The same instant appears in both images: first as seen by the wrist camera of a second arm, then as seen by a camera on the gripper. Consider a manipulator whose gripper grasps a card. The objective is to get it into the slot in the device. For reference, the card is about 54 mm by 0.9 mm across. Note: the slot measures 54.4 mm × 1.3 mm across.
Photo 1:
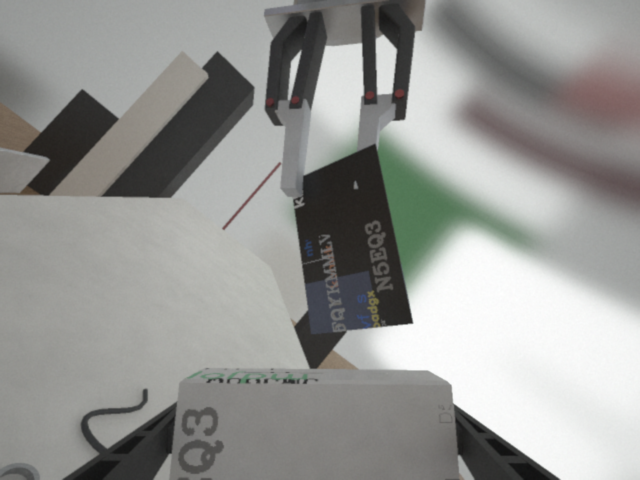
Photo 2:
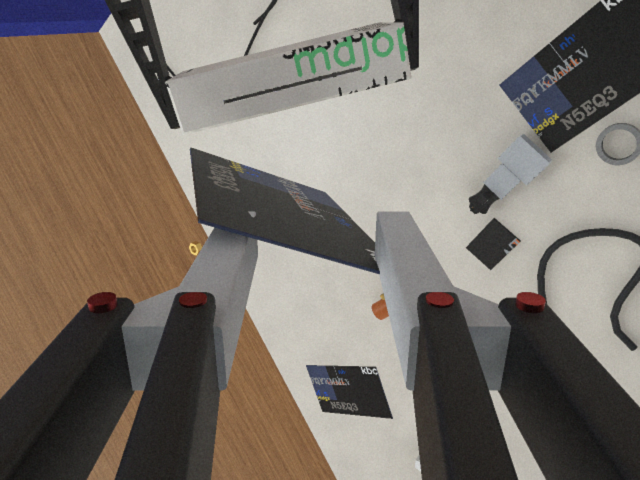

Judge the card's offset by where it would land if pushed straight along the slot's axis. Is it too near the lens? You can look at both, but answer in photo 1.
No
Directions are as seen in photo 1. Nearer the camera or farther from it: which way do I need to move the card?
Nearer the camera.
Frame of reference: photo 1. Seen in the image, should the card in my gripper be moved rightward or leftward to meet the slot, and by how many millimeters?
Leftward, 17.9 mm
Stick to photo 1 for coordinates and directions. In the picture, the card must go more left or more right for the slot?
More left
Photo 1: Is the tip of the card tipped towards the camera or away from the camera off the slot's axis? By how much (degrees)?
away, 1 degree
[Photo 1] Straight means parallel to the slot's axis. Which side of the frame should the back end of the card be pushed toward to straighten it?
Right
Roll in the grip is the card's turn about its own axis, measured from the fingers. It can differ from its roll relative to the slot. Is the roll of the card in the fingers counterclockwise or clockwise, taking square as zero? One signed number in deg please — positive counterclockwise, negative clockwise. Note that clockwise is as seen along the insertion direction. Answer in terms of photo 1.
-22
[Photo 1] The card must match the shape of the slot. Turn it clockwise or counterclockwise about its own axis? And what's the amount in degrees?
counterclockwise, 35 degrees
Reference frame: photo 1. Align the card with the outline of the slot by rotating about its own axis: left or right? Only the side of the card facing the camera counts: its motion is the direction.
right
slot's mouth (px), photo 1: (315, 372)
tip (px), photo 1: (357, 329)
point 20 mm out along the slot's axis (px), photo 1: (315, 318)
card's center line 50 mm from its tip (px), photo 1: (340, 228)
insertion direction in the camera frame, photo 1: [-0.01, 0.98, -0.22]
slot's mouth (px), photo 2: (293, 85)
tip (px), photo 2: (260, 171)
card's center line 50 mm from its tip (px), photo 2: (284, 209)
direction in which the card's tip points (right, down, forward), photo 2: [-0.24, -0.34, 0.91]
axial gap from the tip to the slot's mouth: 14.1 mm
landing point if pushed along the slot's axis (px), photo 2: (260, 162)
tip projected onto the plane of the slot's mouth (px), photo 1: (358, 361)
